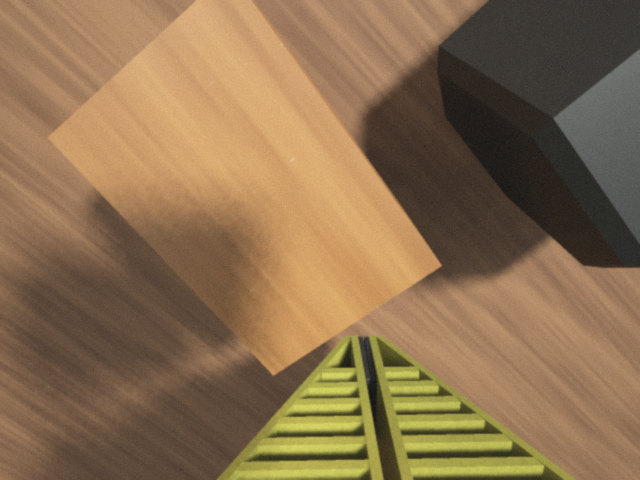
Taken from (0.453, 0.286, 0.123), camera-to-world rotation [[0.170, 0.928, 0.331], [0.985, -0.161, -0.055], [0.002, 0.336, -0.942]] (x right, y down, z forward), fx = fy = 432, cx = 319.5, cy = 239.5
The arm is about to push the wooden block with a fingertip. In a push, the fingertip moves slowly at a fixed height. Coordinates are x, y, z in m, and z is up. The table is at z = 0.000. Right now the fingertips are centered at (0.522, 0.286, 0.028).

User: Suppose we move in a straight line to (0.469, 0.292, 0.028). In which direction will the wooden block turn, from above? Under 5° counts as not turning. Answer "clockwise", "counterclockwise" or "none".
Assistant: counterclockwise
